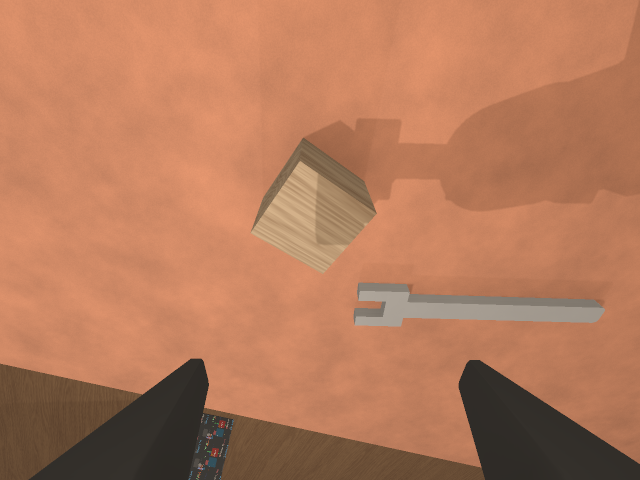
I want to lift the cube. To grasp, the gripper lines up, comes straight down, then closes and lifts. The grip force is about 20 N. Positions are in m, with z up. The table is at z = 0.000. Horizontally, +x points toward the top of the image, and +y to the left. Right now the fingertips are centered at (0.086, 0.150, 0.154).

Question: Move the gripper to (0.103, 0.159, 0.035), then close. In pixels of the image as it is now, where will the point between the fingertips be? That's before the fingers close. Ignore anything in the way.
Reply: (313, 203)

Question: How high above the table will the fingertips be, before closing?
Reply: 0.035 m

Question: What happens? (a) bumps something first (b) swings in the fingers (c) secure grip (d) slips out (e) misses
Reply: c
